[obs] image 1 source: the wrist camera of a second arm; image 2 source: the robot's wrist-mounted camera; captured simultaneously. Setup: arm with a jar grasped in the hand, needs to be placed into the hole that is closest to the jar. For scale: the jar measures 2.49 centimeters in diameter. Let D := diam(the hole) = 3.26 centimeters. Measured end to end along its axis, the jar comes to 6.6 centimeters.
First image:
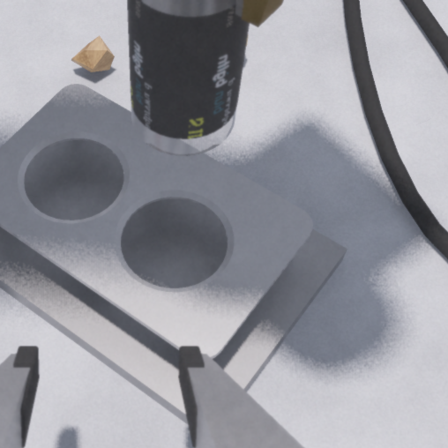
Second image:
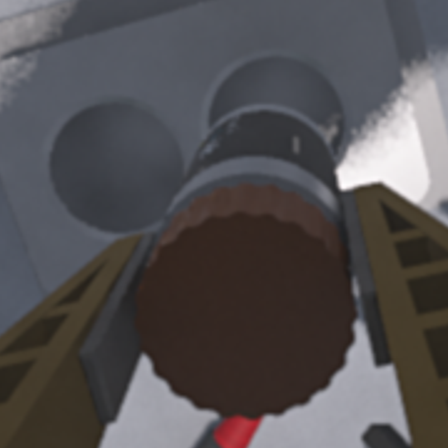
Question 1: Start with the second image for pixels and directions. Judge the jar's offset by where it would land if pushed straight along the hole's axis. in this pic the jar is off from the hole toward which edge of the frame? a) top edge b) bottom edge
a
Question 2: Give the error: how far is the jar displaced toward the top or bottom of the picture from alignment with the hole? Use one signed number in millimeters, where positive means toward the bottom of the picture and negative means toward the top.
-2 mm
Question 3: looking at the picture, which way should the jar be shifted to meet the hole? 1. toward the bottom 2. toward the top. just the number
1
